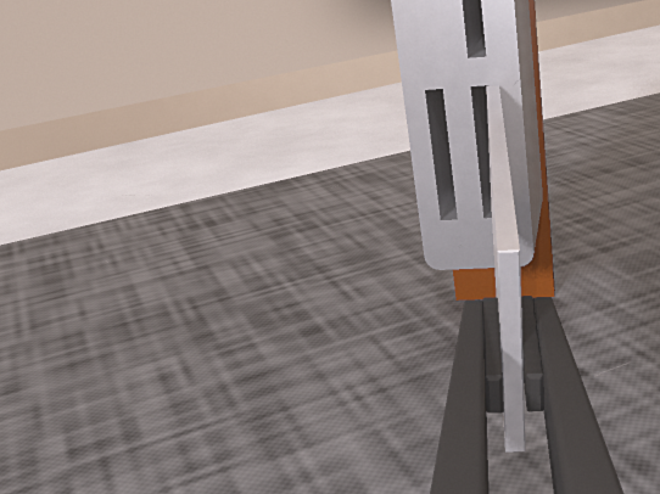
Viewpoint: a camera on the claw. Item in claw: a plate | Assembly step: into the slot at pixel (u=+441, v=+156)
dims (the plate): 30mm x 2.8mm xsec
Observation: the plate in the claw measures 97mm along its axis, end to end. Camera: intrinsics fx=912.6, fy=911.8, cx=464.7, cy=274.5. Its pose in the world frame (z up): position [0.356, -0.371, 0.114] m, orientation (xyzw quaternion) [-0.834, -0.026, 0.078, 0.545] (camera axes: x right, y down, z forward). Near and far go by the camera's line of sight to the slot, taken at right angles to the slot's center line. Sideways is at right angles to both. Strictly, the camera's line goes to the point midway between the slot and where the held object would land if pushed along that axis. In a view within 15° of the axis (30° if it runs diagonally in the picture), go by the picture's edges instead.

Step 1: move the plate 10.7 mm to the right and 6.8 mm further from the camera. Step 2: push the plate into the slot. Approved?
Not yet. That move goes the wrong way. Tilt the plate's tail end 6° to the left and 3° further from the camera, pivoting on its tip. Roll it 3° anticlockwise, as seen from its tail end. Move the plate 10.7 mm to the left and 6.8 mm further from the camera. Then guide it straight in.
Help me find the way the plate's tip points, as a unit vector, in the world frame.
[-0.12, 0.99, 0.01]
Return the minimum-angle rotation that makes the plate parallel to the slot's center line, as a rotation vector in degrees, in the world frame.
[0, 0, -7]
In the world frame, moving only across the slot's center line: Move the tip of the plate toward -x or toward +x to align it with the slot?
-x
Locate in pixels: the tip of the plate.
(495, 151)
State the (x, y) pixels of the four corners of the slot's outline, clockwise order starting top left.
(424, 89), (442, 88), (457, 219), (440, 220)
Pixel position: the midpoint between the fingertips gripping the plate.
(508, 312)
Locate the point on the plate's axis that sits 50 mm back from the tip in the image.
(501, 229)
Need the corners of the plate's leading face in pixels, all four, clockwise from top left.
(486, 85), (499, 85), (503, 212), (491, 213)
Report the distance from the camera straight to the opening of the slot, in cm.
21.3 cm
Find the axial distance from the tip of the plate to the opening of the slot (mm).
1.0 mm
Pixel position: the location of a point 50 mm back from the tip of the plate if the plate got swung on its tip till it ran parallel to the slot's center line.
(467, 230)
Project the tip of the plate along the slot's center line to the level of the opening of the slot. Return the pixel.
(495, 150)
